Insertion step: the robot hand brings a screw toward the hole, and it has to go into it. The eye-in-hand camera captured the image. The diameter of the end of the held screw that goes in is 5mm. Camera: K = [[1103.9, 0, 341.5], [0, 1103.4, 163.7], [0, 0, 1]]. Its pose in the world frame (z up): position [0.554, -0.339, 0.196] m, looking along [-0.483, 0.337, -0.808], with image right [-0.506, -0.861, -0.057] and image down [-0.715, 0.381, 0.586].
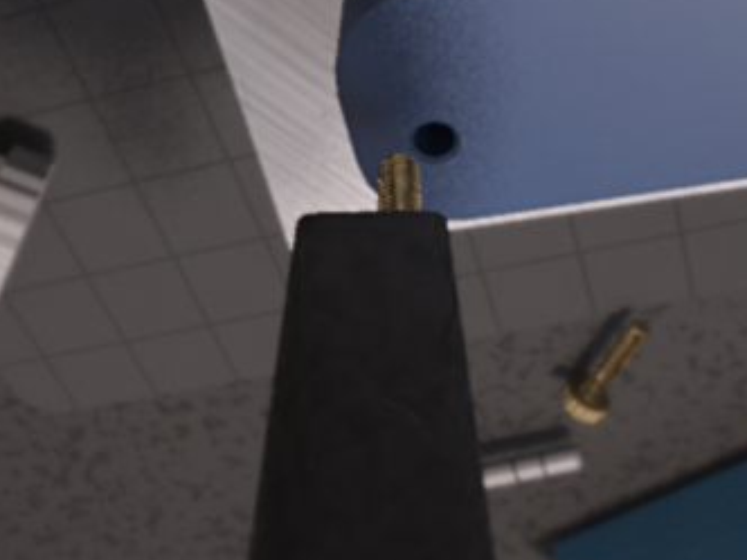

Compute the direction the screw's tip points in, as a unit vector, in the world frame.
[-0.02, 0.01, -1.00]
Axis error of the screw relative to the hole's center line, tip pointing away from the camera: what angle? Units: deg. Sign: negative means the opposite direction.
+1
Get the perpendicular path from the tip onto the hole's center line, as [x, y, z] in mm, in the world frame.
[-2.4, -3.6, 0.0]
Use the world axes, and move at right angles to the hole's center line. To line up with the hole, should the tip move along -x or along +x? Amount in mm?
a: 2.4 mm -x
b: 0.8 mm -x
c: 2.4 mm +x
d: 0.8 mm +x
a
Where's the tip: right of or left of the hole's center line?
left
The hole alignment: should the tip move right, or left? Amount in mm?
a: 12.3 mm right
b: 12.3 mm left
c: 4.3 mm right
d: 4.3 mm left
c
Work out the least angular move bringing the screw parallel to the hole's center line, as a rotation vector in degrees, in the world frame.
[-1, -1, 0]
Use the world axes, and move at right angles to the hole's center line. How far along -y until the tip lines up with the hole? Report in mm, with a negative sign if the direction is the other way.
+3.6
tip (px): [399, 169]
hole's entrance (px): [434, 142]
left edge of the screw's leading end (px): [379, 169]
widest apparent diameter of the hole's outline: 43 px
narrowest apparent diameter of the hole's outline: 35 px
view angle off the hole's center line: 35°
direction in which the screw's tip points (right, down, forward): [0.06, -0.57, 0.82]
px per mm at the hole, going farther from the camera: 6.6
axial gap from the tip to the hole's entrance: 6.2 mm
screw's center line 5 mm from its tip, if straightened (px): [398, 194]
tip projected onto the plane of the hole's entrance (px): [399, 139]
